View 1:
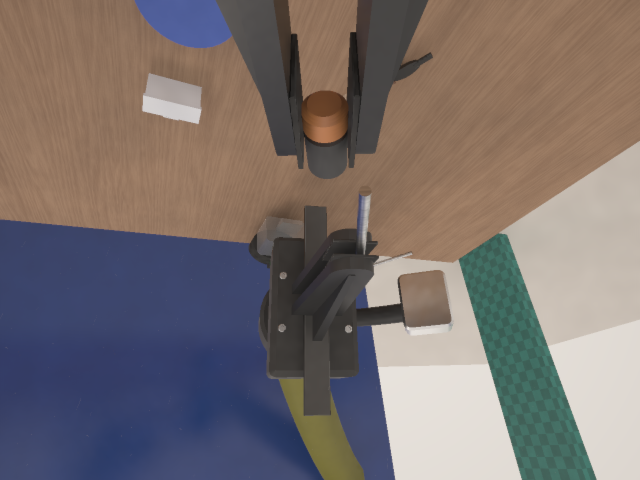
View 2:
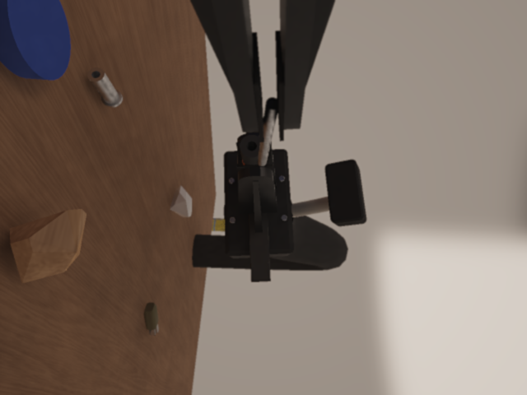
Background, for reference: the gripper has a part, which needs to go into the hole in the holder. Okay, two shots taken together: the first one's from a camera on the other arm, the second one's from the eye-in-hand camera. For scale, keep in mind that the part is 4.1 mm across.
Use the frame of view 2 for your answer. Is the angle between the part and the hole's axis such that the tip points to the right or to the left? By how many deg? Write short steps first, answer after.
Tip at (261, 161)
50 mm back along its center line: (271, 107)
If it were straight, that would be at (261, 107)
The difference has a component of 10.2 px to the right
At about 3.41 px/mm, that's 10.2 / 3.41 = 3.0 mm
Its tail end leans asin(3.0 / 50) = 3° that way, so its tip points to the left
So: Left, 3 deg
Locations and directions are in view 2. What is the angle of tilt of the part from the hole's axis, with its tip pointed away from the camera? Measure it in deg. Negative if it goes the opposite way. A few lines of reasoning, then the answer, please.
Tip at (261, 161)
50 mm back along its center line: (271, 107)
If it were straight, that would be at (261, 107)
The difference has a component of 0.8 px nearer to the camera
At about 3.13 px/mm, that's 0.8 / 3.13 = 0.3 mm
Its tail end leans asin(0.3 / 50) = 0° that way
So: 0
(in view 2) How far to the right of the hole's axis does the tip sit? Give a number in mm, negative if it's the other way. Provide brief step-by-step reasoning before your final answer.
Tip at (261, 161), hole at (251, 146)
Gap along the axis ≈ 9.7 mm
Pushed straight in, it lands at (261, 168)
Its miss has a component of 9.0 px to the right
Scale that way ≈ 2.07 px/mm
Offset = 9.0 / 2.07 = 4.3 mm
So: +4.3
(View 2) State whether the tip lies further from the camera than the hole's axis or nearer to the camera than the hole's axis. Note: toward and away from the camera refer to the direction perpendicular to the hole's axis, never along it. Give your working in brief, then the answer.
View 2: tip at (261, 161), hole at (251, 146)
View 1: tip at (365, 190), hole at (327, 162)
Let g be the gap along the axis, d the offset away from view 2's camera, and s the offset to the right in view 2
s ≈ 4.3 mm
In view 2 it looks -7.3 mm out along the axis: 0.36 g + 0.93 d - 0.04 s = -7.3
In view 1 it looks 9.5 mm out along the axis: 0.58 g - 0.03 d + 0.81 s = 9.5
Solving: g = 9.8 mm, d = -11.5 mm
So: Nearer
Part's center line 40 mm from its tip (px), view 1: (360, 247)
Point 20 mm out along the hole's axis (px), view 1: (329, 196)
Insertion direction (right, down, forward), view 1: [-0.05, -0.41, -0.91]
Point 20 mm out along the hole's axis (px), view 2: (250, 128)
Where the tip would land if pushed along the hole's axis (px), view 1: (367, 173)
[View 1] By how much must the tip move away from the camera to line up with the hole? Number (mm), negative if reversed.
+3.8
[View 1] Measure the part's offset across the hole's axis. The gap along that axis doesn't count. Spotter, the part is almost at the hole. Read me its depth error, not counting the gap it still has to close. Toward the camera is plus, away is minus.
+3.8 mm
